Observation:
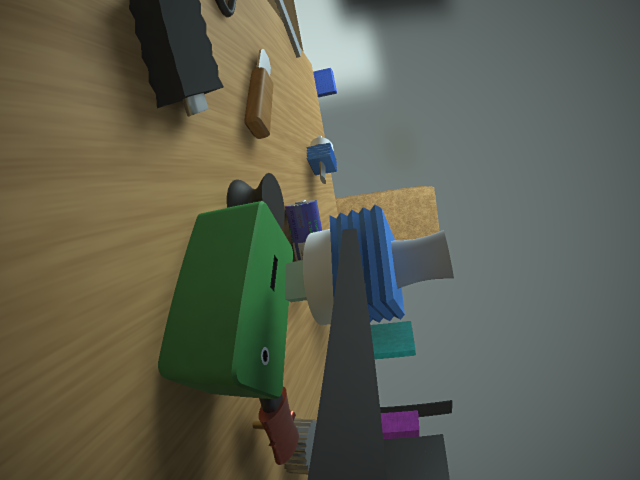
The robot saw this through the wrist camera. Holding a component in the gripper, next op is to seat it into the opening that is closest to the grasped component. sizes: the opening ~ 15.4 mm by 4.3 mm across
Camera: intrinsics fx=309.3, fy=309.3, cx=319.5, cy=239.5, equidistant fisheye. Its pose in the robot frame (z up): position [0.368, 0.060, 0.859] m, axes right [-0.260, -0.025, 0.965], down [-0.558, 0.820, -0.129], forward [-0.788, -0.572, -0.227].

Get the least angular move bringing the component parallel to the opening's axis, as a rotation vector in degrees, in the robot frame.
[0, -7, 0]
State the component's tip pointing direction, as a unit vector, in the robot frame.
[-0.13, 0.00, -0.99]
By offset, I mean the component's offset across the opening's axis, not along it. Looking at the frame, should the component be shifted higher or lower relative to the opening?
Higher
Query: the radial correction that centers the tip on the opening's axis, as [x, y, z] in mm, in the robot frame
[0.1, -5.2, 0.0]
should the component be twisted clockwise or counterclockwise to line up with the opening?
clockwise
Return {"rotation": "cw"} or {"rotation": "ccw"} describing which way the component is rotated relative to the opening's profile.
{"rotation": "ccw"}
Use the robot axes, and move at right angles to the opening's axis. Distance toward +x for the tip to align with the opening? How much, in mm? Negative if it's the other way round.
0.1
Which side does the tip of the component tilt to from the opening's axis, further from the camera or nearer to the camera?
further
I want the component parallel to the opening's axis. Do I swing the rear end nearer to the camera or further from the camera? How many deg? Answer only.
7 degrees further
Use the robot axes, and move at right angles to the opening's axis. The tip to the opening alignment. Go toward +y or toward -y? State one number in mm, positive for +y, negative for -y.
-5.2
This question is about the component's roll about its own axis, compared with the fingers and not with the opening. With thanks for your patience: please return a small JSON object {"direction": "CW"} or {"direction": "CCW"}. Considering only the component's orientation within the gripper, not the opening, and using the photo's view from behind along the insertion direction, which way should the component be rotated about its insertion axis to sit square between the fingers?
{"direction": "CW"}
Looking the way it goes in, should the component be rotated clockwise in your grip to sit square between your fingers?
Yes
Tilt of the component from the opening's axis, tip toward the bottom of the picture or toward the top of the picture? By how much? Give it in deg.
4 degrees down
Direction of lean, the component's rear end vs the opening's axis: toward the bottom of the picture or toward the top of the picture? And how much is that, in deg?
4 degrees up
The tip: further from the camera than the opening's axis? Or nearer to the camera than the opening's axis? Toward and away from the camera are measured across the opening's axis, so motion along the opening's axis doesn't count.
nearer
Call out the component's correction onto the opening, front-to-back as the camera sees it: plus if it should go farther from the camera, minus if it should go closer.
+2.5 mm
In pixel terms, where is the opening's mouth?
(274, 272)
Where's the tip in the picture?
(287, 282)
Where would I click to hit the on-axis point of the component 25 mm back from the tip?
(348, 272)
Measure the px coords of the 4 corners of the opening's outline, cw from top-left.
(274, 254), (278, 259), (274, 292), (270, 287)
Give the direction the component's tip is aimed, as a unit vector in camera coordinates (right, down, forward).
[-0.92, 0.20, 0.33]
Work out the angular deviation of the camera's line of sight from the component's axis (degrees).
63
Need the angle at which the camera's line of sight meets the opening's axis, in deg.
68
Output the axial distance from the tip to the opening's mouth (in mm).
6.2
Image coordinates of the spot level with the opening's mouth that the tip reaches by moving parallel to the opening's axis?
(273, 284)
